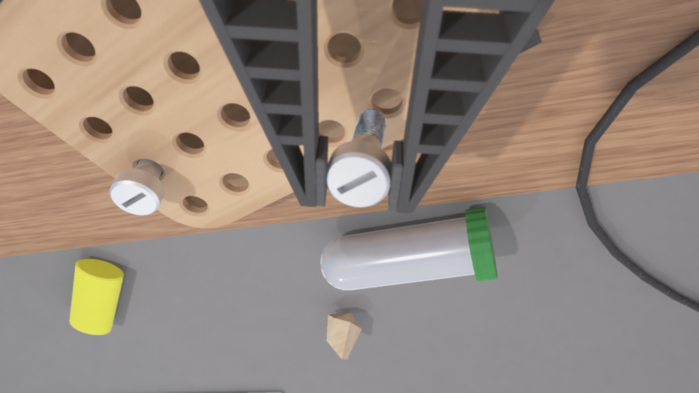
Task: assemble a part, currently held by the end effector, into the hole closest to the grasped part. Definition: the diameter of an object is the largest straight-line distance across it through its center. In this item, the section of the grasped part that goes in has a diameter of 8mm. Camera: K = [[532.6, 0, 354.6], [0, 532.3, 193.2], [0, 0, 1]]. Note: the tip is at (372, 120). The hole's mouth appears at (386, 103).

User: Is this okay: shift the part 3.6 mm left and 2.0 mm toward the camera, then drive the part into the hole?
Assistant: Not yet. That move goes the wrong way. Tilt the part's back end 5 deg right and 10 deg away from the camera, pivoting on its tip. Shift the part 3.6 mm right and 2.0 mm toward the camera. Then push it straight in.
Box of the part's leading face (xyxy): [358, 108, 386, 133]
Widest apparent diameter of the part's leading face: 28 px
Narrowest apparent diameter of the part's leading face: 25 px
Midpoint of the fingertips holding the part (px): (357, 196)
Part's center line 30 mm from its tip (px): (356, 182)
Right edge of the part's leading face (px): (386, 122)
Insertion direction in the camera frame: [0.07, -0.71, 0.70]
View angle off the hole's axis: 36 deg
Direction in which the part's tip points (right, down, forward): [0.15, -0.58, 0.80]
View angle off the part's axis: 29 deg
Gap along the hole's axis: 5.7 mm
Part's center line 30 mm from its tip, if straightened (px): (366, 199)
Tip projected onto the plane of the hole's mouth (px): (373, 108)
